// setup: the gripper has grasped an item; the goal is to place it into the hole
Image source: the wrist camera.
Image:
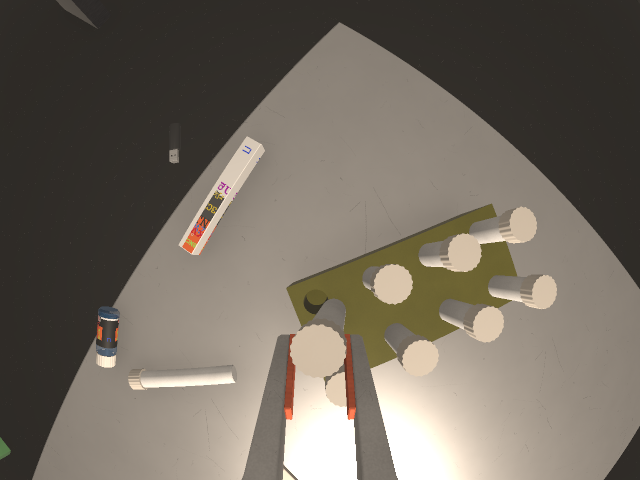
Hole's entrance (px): [316, 302]
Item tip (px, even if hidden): [333, 310]
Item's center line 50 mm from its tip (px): [328, 323]
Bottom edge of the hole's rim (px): [316, 314]
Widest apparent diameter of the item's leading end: 22 px
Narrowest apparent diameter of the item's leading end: 21 px
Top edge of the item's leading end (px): [333, 299]
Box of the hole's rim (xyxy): [303, 289, 328, 314]

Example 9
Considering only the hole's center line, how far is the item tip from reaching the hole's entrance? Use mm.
Unclear from nearly end-on: about 0 to 22 mm. A side view would settle it.
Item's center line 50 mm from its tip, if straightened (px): [337, 323]
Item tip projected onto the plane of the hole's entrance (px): [333, 310]

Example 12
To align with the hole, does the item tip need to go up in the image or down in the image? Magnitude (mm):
Up, 6.0 mm

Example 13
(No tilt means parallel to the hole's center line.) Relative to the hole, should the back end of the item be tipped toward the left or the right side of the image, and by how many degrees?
Toward the right side, 5 degrees

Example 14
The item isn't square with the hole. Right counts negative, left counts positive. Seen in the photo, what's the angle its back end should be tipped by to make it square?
-5°

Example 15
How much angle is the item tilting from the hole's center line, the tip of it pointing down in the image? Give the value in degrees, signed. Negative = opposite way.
0
